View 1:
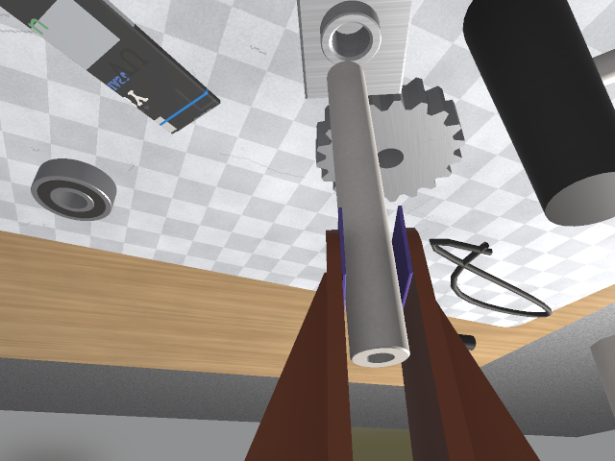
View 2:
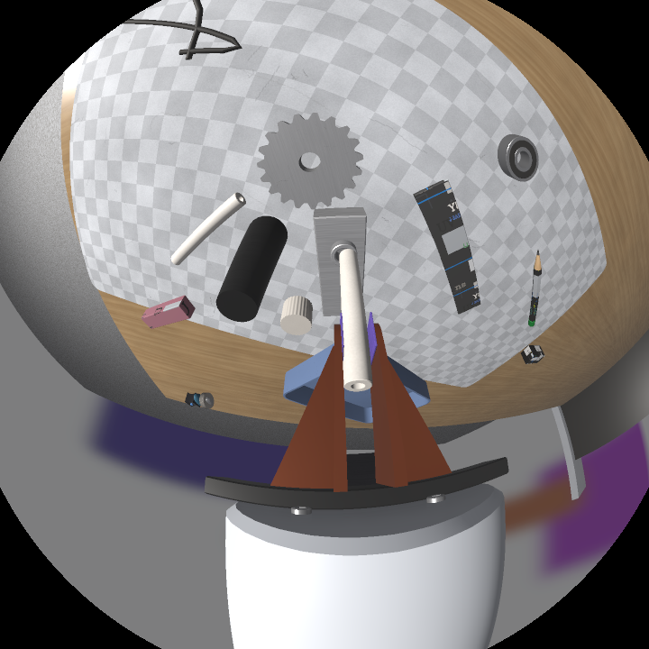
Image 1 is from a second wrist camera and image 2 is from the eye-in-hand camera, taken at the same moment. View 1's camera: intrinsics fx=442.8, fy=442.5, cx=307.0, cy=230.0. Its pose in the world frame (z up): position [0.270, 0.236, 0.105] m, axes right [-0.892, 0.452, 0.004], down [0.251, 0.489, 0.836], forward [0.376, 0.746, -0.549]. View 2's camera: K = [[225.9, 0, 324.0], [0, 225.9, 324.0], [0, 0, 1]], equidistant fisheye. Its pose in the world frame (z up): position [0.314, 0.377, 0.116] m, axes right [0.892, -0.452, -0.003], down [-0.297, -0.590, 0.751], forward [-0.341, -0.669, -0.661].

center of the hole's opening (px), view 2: [344, 256]
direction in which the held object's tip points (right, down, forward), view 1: [-0.03, -0.82, 0.58]

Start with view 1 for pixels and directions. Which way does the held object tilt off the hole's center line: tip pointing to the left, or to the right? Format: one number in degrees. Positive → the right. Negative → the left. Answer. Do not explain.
-2

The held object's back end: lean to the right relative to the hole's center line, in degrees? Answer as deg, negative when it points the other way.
+2

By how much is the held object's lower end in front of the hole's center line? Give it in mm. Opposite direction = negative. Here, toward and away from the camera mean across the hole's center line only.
-4.8
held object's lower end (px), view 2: [348, 256]
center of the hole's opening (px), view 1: [350, 42]
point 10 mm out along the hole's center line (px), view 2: [345, 265]
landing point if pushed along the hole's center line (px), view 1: [344, 58]
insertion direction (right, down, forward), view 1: [0.00, -0.84, 0.55]

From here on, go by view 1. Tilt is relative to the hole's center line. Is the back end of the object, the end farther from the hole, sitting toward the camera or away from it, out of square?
Toward the camera
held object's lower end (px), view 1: [345, 77]
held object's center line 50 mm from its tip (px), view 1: [363, 226]
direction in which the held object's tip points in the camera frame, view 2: [0.03, -0.77, 0.64]

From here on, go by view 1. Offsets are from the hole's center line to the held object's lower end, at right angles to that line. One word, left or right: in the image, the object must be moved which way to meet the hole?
right

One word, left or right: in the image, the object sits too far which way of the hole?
left
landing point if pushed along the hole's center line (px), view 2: [347, 249]
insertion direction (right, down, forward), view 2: [0.00, -0.75, 0.66]
